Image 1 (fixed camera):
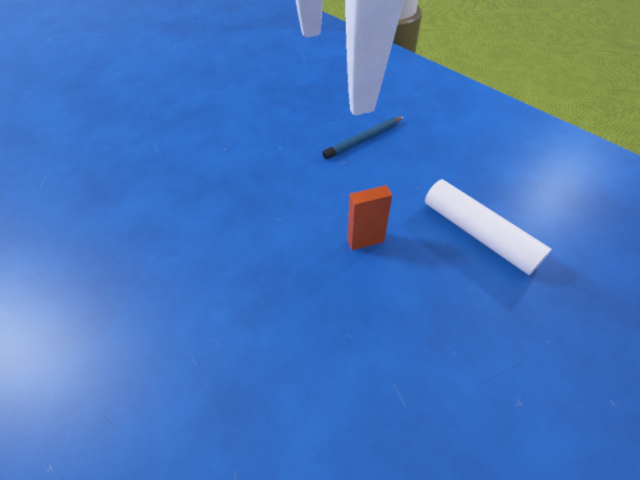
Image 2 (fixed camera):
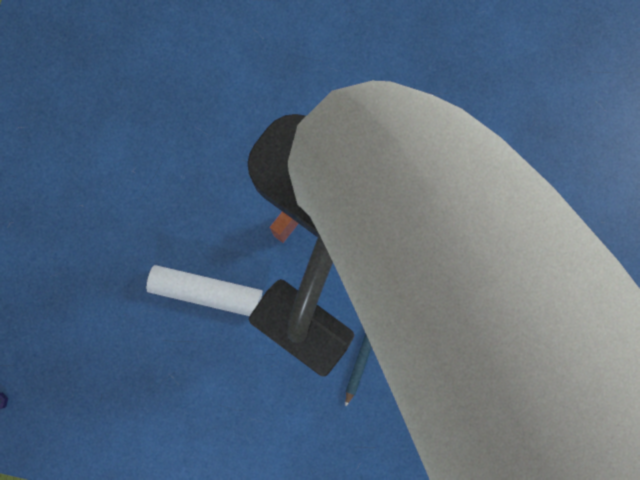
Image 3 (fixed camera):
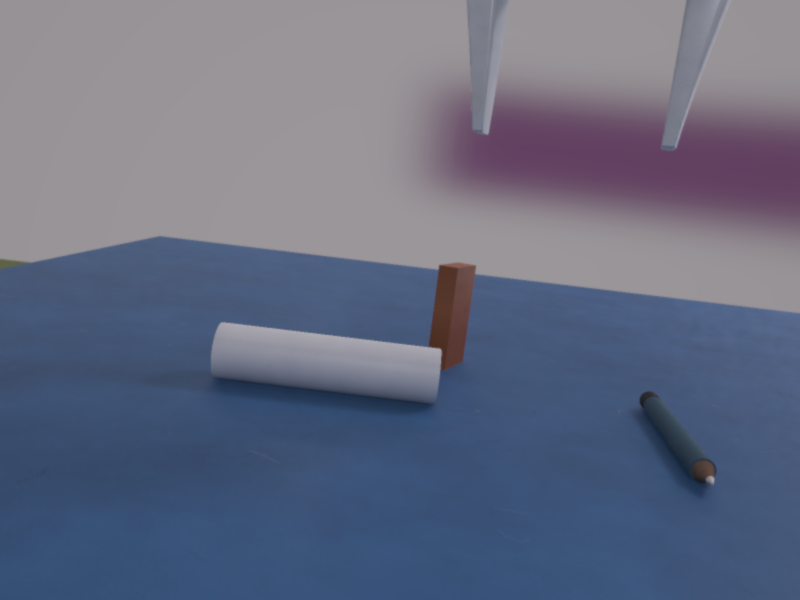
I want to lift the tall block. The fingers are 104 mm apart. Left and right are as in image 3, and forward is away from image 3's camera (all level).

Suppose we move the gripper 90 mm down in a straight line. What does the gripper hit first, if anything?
The tall block
